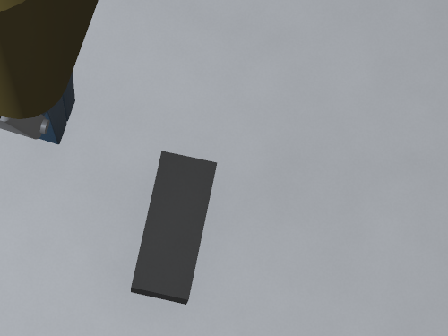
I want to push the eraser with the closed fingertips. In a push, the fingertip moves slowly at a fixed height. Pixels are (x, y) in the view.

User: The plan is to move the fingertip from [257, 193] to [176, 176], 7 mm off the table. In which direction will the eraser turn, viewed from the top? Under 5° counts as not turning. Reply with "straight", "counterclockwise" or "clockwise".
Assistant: counterclockwise

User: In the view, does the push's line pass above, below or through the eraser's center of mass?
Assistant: Above it

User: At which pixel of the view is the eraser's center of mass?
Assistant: [173, 227]

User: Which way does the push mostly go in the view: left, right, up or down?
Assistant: left
